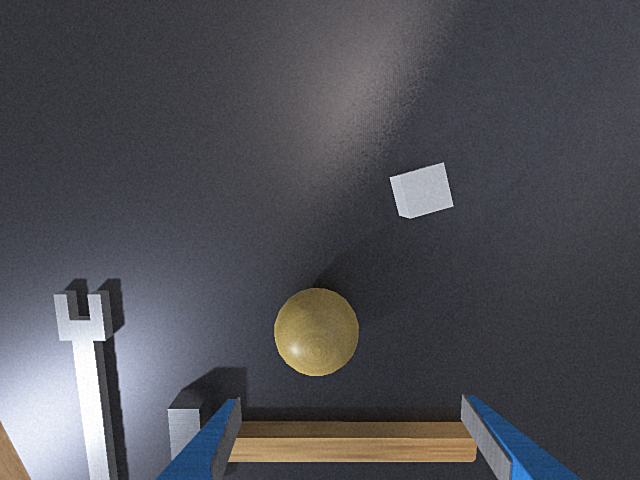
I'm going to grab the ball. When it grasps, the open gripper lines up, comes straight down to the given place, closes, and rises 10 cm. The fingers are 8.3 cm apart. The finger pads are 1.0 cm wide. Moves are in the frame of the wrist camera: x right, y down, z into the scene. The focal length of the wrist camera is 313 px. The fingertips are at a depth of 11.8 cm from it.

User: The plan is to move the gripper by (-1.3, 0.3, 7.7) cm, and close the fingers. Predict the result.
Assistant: It's held firmly, and lifts cleanly.
